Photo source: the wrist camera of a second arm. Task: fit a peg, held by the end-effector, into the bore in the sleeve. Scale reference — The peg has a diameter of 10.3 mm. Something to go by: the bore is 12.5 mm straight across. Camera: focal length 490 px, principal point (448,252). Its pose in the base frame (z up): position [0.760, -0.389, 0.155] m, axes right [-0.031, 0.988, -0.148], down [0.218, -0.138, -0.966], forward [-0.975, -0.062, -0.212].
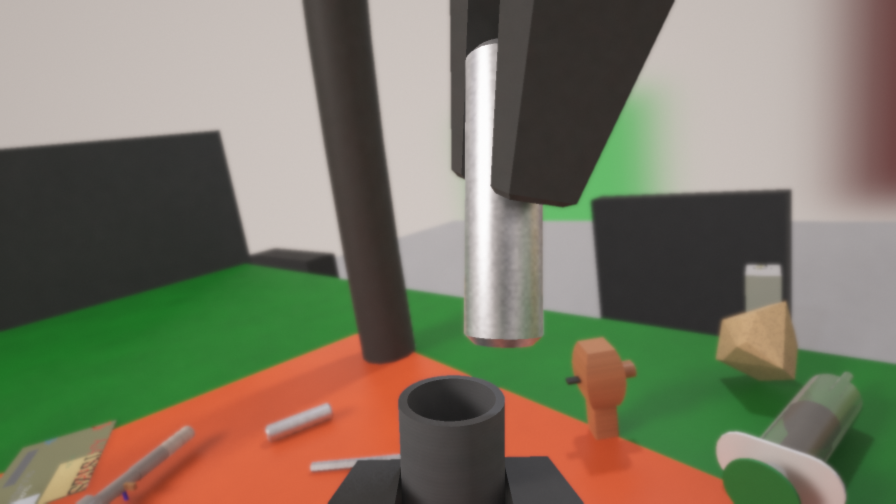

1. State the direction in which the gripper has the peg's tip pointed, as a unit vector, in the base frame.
[0.26, -0.14, -0.95]
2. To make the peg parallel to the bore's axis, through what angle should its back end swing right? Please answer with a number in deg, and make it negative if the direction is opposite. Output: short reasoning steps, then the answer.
Tip at (503,343)
10 mm back along its center line: (503,267)
If it were straight, that would be at (503,268)
The difference has a component of 1.3 px right
At about 7.74 px/mm, that's 1.3 / 7.74 = 0.2 mm
Its back end leans asin(0.2 / 10) = 1° that way, so its tip points left
=> -1
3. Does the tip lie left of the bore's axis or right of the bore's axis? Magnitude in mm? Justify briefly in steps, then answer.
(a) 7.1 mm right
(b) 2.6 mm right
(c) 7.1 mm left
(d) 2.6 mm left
Tip at (503,343), bore at (451,398)
Gap along the axis ≈ 9.1 mm
Pushed straight in, it lands at (503,407)
Its miss has a component of 51.6 px right
Scale that way ≈ 7.27 px/mm
Offset = 51.6 / 7.27 = 7.1 mm
=> a
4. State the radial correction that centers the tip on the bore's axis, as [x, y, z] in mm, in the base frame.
[-2.7, -7.0, 0.8]
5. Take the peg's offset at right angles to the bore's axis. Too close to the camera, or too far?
Too close.
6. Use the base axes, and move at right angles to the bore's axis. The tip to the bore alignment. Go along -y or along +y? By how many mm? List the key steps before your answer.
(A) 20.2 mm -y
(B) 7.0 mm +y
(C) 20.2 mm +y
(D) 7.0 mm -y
Move right ≈ -7.1 mm, along [0.02, 0.99, -0.13]
Move farther from the camera ≈ 2.6 mm, along [-1.00, 0.02, -0.03]
y: -7.1 × 0.99 + 2.6 × 0.02 = -7.0 mm
=> D
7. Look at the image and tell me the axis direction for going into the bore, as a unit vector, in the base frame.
[0.03, -0.13, -0.99]
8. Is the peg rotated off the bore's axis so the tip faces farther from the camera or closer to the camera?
closer
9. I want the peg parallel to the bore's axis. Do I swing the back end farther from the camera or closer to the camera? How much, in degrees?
13° closer
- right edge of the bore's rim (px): (495,398)
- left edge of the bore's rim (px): (407,397)
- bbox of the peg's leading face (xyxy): [473, 339, 533, 347]
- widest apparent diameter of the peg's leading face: 60 px
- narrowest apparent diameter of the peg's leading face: 9 px
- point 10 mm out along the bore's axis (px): (449,330)
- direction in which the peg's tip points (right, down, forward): [-0.01, 1.00, -0.04]
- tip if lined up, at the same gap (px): (450,336)
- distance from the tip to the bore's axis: 7.6 mm
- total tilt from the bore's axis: 13°
